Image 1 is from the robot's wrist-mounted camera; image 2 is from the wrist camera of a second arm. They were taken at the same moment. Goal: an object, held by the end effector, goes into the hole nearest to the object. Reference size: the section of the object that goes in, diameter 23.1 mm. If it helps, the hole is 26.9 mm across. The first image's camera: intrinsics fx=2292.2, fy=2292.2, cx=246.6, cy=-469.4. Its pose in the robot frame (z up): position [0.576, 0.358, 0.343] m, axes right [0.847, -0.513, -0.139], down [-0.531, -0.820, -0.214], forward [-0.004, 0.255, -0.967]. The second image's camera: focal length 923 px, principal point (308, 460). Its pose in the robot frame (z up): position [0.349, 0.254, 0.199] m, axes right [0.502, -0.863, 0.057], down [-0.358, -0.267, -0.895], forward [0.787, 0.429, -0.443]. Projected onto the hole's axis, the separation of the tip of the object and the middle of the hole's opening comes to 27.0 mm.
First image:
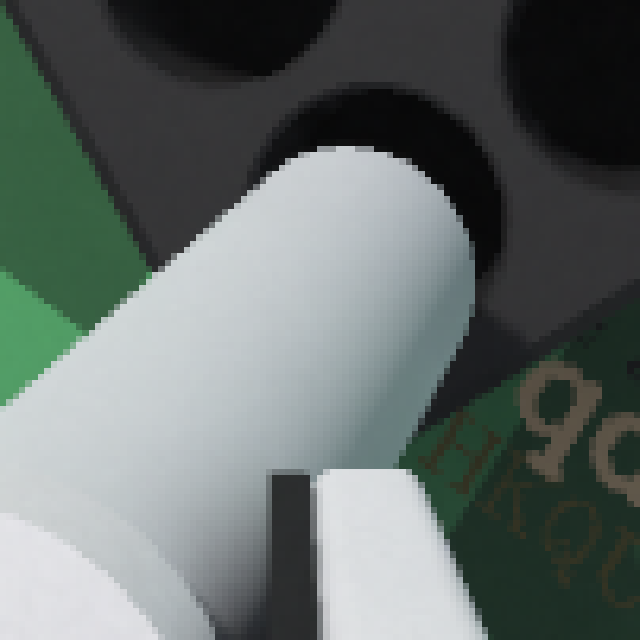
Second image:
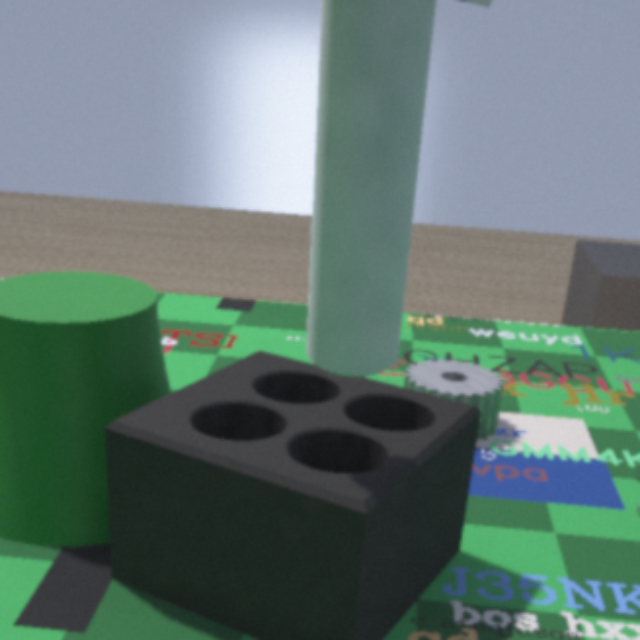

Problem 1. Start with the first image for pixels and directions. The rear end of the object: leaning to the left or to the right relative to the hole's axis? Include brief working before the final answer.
Tip at (353, 271)
50 mm back along its center line: (227, 430)
If it were straight, that would be at (287, 339)
The difference has a component of 61.3 px to the left
At about 13.8 px/mm, that's 61.3 / 13.8 = 4.4 mm
Its rear end leans asin(4.4 / 50) = 5° that way, so its tip points to the right
Answer: left

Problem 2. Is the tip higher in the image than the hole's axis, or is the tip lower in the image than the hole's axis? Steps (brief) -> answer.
Tip at (353, 271), hole at (375, 221)
Gap along the axis ≈ 27.0 mm
Pushed straight in, it lands at (377, 245)
Its miss has a component of 24.5 px toward the bottom of the picture
Scale that way ≈ 9.98 px/mm
Offset = 24.5 / 9.98 = 2.5 mm
Answer: lower

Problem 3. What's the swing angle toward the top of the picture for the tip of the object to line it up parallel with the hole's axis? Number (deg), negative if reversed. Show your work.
Tip at (353, 271)
50 mm back along its center line: (227, 430)
If it were straight, that would be at (287, 339)
The difference has a component of 93.1 px toward the bottom of the picture
At about 14.71 px/mm, that's 93.1 / 14.71 = 6.3 mm
Its rear end leans asin(6.3 / 50) = 7° that way, so its tip points toward the top of the picture
Answer: -7
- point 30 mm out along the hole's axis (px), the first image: (347, 246)
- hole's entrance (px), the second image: (338, 449)
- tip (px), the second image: (352, 356)
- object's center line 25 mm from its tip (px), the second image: (359, 262)
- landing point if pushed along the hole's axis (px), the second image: (344, 452)
